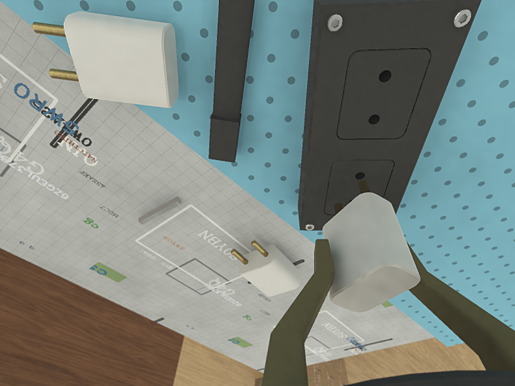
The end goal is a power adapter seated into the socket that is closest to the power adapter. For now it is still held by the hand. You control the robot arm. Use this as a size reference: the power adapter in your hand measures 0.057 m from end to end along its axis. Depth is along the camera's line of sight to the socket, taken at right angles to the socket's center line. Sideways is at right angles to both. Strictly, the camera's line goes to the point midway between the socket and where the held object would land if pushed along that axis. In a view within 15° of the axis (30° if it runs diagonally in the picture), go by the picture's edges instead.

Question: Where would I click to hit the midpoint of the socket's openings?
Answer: (356, 189)
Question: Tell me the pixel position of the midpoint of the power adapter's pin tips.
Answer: (349, 194)
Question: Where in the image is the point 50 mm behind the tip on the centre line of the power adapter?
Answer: (368, 275)
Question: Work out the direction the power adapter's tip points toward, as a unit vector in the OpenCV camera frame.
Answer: [0.09, -0.65, 0.75]
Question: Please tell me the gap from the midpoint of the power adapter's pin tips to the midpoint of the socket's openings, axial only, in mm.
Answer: 3.9 mm
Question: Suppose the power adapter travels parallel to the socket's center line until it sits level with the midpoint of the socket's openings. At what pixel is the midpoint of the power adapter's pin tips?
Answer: (348, 189)
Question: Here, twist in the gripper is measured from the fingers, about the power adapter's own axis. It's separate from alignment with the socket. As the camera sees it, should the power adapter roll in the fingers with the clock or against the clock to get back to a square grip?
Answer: against the clock
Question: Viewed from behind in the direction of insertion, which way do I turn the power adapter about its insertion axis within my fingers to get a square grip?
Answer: Anticlockwise
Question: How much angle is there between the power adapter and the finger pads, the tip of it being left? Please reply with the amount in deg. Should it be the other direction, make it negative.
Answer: -3
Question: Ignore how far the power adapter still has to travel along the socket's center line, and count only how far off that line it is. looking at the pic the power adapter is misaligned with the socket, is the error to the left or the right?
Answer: to the left
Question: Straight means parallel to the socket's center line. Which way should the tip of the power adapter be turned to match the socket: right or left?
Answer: Left
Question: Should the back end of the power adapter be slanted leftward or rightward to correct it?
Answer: It should be slanted rightward.
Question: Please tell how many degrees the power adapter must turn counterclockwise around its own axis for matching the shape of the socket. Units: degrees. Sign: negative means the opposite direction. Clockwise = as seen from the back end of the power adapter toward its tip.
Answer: 32
